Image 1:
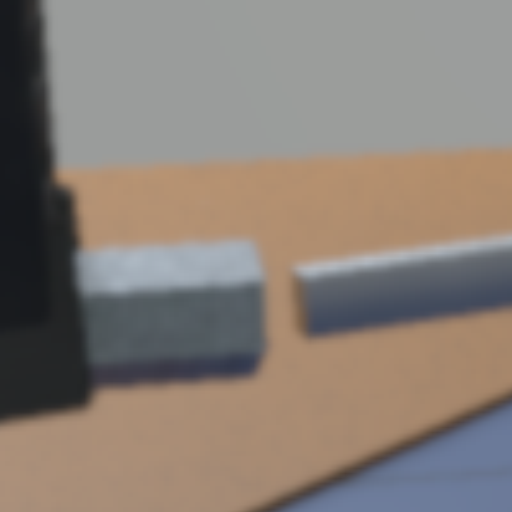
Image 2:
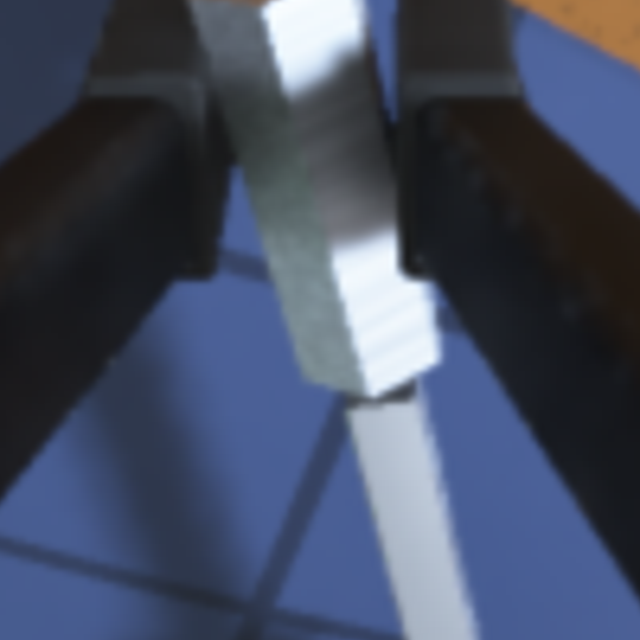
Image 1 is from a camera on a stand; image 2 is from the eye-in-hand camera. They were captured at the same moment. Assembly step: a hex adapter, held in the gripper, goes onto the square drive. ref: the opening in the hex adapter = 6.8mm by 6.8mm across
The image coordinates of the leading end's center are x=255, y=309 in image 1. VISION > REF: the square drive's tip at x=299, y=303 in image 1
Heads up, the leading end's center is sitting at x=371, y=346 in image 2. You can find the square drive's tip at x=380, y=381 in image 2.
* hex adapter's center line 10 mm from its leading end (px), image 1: x=150, y=316
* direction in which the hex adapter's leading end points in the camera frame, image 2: [0.17, 0.85, 0.50]
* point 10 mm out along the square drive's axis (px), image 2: x=359, y=292
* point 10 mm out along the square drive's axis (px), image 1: x=194, y=319
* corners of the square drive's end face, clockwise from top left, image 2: x=345, y=363, x=416, y=354, x=416, y=400, x=343, y=409
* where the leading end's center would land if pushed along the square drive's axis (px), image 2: x=380, y=382
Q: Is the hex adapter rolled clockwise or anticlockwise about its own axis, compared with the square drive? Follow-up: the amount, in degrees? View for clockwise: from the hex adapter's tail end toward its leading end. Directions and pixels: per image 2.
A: anticlockwise, 30°
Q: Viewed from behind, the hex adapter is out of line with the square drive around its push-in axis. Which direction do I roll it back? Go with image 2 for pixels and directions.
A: Clockwise
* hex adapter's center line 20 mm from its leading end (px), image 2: x=322, y=164
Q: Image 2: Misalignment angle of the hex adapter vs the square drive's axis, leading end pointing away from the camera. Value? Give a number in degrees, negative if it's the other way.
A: 4
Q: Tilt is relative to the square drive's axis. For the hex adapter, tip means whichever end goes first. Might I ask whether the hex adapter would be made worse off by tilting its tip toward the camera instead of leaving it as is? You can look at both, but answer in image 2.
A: No
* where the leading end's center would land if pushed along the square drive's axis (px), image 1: x=299, y=302
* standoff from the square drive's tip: 4.2 mm
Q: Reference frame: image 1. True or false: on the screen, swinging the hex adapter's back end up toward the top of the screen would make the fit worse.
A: True
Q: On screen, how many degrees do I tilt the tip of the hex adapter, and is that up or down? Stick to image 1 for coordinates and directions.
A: 4°, up
